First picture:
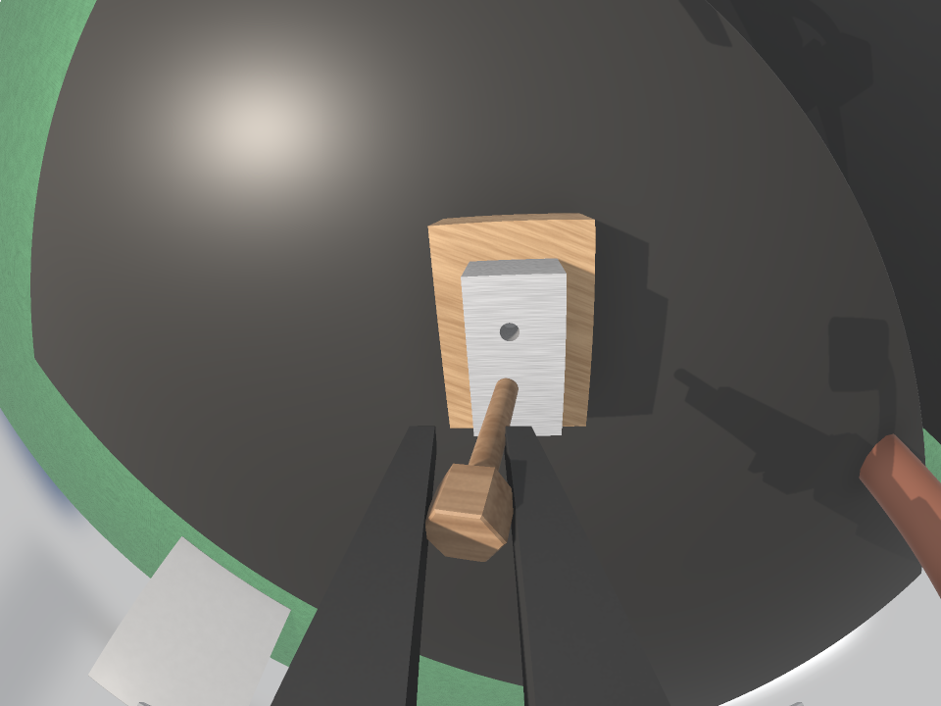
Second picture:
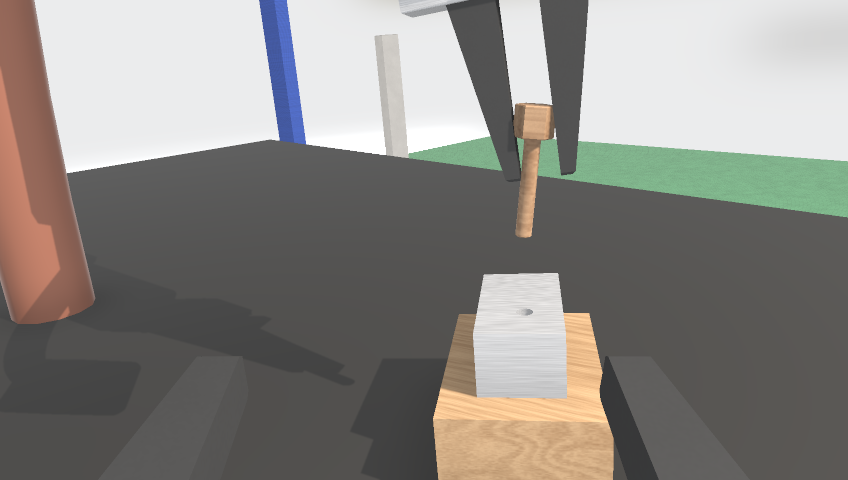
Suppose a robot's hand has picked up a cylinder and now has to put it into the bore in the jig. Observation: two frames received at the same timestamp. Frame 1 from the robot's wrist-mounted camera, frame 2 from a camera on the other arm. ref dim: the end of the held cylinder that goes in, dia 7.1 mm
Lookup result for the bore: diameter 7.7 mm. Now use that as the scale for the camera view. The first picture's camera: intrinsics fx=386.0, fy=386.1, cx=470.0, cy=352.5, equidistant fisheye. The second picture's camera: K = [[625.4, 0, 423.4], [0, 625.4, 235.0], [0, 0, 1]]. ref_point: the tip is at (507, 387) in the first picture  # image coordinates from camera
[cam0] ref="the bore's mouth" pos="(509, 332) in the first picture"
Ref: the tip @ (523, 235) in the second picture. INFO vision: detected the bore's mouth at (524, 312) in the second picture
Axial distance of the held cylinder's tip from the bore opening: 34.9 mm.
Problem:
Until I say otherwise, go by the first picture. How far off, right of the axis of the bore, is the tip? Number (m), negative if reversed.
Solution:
-0.0002
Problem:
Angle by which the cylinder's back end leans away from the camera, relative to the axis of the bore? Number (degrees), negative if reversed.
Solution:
1
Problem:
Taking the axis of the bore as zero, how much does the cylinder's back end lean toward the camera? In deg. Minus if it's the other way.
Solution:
-1
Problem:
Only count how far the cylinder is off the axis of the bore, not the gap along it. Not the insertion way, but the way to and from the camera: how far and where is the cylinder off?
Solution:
4.6 mm too far from the camera
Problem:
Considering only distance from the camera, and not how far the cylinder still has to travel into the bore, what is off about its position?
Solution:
It is too far from the camera
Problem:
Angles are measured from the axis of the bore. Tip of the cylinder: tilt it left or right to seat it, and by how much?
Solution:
Left by 7°
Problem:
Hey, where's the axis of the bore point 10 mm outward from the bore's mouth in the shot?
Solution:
(509, 342)
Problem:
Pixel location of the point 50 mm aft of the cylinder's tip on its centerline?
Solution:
(470, 510)
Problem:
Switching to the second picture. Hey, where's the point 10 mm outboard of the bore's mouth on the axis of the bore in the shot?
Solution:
(523, 291)
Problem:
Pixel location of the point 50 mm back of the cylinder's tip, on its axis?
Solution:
(534, 122)
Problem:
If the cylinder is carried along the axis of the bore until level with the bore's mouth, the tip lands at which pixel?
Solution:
(525, 307)
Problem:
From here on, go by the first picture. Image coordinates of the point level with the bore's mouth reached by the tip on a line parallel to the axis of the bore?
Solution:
(508, 343)
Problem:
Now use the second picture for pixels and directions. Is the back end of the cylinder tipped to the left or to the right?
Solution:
right
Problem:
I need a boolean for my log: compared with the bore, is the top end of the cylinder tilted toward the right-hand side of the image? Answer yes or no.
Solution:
yes
